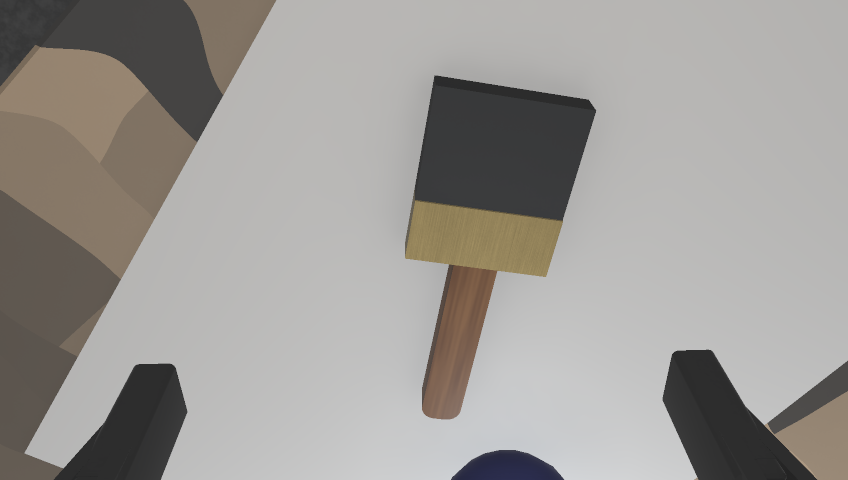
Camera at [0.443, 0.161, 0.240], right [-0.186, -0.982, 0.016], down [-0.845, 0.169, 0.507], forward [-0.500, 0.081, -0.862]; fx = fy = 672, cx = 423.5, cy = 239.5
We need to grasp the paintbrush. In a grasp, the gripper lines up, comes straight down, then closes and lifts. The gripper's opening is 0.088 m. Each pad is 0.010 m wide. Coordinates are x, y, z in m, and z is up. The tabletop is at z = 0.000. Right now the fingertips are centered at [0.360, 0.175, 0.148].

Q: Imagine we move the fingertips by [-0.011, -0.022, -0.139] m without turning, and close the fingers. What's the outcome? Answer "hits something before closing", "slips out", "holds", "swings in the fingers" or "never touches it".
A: holds

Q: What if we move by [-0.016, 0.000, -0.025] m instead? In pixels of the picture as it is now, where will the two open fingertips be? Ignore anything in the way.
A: [241, 364] and [630, 354]

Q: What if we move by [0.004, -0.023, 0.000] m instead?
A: [296, 353] and [794, 340]

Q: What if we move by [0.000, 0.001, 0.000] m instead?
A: [177, 389] and [661, 376]

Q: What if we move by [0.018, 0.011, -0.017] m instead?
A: [119, 268] and [579, 256]

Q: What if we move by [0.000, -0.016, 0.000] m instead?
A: [270, 376] and [757, 363]

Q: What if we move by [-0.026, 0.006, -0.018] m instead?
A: [222, 422] and [613, 412]
